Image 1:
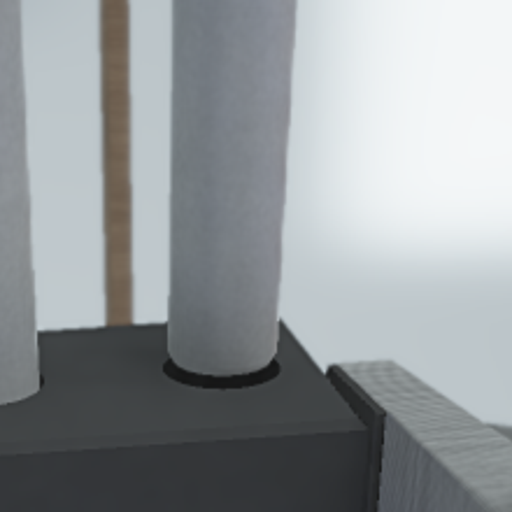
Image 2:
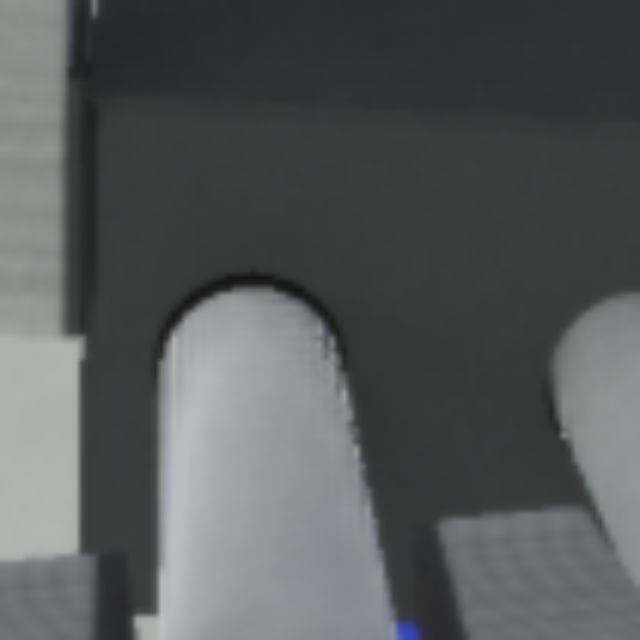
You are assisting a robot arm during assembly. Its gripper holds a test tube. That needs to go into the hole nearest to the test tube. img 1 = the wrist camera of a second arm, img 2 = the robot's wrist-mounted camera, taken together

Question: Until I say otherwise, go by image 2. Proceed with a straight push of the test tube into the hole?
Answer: Yes. It's lined up and straight, so guide it straight in.
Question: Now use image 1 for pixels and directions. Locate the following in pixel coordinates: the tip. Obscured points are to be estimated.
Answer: [221, 357]
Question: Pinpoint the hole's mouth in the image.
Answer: [221, 367]
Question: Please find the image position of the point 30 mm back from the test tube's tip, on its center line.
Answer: [233, 30]
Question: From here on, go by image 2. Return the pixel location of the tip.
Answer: [251, 374]
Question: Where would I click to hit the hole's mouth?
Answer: [251, 370]
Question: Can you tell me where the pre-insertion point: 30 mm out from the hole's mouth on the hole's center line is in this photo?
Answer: [265, 517]
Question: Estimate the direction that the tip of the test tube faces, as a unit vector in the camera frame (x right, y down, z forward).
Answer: [-0.08, -0.43, 0.90]
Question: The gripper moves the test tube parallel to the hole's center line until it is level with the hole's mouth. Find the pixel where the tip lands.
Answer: [251, 370]
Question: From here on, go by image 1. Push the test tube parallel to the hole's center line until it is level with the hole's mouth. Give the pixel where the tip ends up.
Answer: [221, 367]
